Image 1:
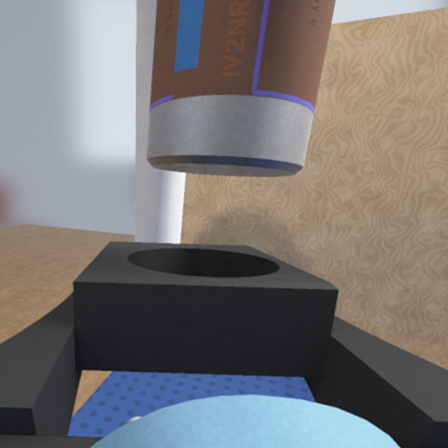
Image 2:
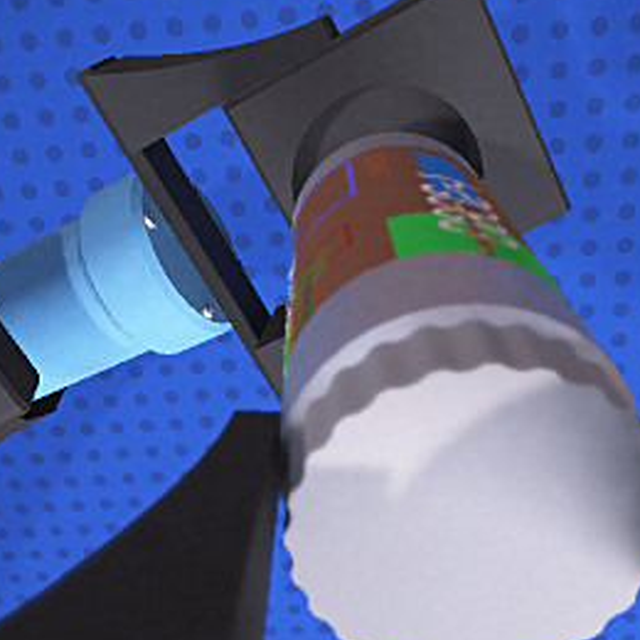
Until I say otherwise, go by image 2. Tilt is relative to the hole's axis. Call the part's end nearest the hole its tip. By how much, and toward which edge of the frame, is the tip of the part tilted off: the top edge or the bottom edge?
2.8° toward the top edge
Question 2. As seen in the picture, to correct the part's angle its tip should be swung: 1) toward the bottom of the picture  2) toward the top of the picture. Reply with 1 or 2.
1
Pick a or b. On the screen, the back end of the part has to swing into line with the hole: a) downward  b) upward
b
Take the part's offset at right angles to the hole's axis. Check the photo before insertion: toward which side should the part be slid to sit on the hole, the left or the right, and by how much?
The right, 2.0 mm
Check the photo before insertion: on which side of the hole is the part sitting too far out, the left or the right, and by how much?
The left, 2.0 mm
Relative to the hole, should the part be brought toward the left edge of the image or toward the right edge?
It should be brought toward the right edge.
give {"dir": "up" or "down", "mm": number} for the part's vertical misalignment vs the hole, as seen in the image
{"dir": "down", "mm": 5.2}
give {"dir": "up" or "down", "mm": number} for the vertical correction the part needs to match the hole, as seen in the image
{"dir": "up", "mm": 5.2}
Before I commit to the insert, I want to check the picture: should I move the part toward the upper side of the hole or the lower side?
Move it toward the upper side in the picture.
